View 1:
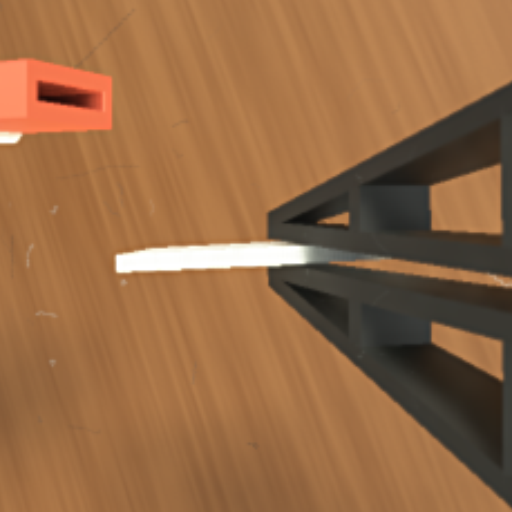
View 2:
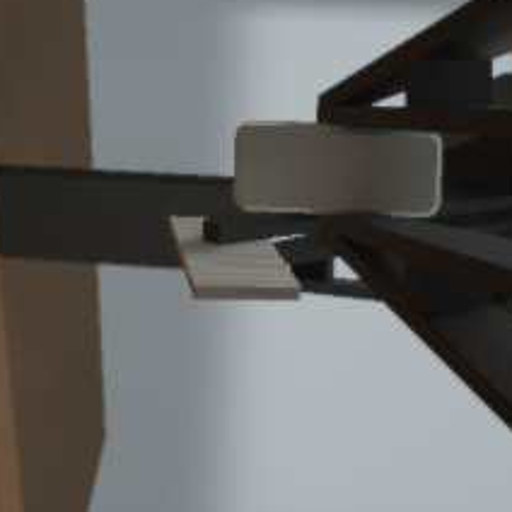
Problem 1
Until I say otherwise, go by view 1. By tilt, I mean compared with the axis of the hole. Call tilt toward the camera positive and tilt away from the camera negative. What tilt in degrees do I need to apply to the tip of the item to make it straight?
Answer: -9.9°
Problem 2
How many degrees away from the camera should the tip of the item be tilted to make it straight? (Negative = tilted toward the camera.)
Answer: 9.9°
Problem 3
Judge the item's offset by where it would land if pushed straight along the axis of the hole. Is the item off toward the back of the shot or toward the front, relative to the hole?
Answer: Toward the back
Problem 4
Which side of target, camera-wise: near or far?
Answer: Far.
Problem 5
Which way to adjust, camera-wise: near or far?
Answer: Near.
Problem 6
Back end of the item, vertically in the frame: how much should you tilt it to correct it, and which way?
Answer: 4.1°, down
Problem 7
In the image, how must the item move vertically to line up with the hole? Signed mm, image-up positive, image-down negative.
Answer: +24.1 mm
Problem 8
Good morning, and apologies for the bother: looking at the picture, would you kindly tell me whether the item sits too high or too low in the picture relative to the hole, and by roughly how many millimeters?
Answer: Too low, by 24.1 mm
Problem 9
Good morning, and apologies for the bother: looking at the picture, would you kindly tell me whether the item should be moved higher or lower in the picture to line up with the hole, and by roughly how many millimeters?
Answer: Higher, by 24.1 mm
